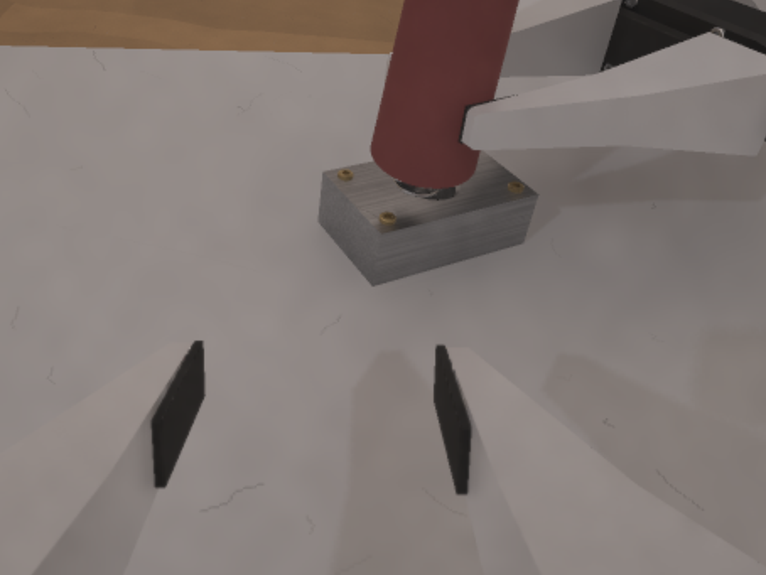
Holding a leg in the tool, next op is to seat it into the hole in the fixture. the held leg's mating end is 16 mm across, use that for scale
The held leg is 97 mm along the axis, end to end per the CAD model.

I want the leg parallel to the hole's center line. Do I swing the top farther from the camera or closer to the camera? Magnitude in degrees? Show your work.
If it were straight, the leg would be seen about 59° from end-on
It's seen about 54° from end-on
Its top leans 59 - 54 = 5° closer to the camera, so its bottom points farther from the camera
=> 5 degrees farther

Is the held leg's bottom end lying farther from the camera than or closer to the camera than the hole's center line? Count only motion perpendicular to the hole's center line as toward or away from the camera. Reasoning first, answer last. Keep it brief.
Bottom at (416, 182), hole at (430, 183)
Gap along the axis ≈ 8.1 mm
Pushed straight in, it lands at (412, 204)
Its miss has a component of 23.9 px closer to the camera
Scale that way ≈ 1.65 px/mm
Offset = 23.9 / 1.65 = 14.5 mm
=> closer

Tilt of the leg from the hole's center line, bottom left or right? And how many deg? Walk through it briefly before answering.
Bottom at (416, 182)
50 mm back along its center line: (453, 31)
If it were straight, that would be at (446, 24)
The difference has a component of 8.0 px right
At about 3.8 px/mm, that's 8.0 / 3.8 = 2.1 mm
Its top leans asin(2.1 / 50) = 2° that way, so its bottom points left
=> 2 degrees left
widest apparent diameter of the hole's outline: 53 px
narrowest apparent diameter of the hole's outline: 27 px
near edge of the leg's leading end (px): (413, 196)
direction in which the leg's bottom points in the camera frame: [-0.11, 0.74, 0.67]
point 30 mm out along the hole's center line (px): (447, 100)
